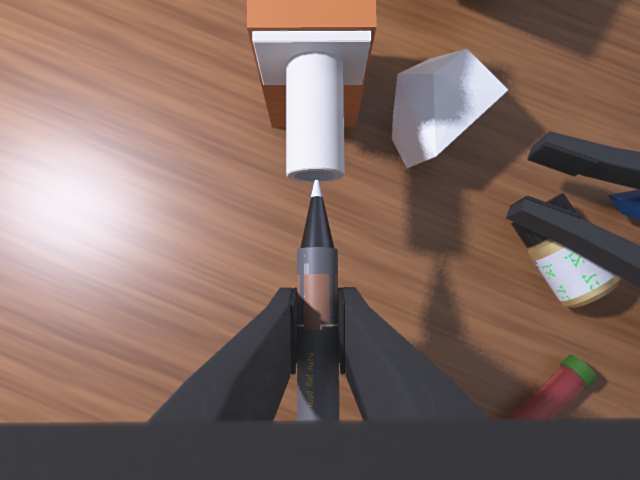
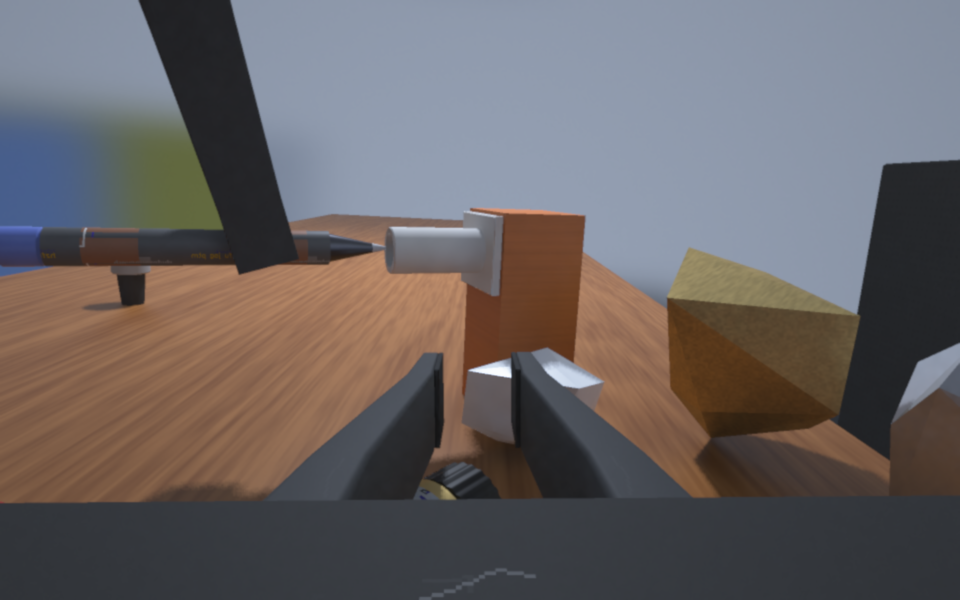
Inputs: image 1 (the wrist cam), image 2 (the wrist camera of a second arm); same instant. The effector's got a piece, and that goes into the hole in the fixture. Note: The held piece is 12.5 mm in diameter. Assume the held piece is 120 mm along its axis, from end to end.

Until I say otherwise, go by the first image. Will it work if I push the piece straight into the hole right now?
No. Shift the piece 1.0 mm away from the camera. Then slide it straight in.
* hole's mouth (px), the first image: (315, 176)
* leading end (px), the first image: (316, 180)
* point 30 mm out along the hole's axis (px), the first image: (315, 272)
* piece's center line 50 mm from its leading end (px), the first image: (317, 344)
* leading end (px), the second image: (385, 248)
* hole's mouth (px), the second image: (389, 250)
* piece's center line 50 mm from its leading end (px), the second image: (245, 247)
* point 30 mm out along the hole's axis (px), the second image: (308, 250)
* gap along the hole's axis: 1.5 mm
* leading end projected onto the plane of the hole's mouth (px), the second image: (389, 248)
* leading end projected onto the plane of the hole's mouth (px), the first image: (316, 175)
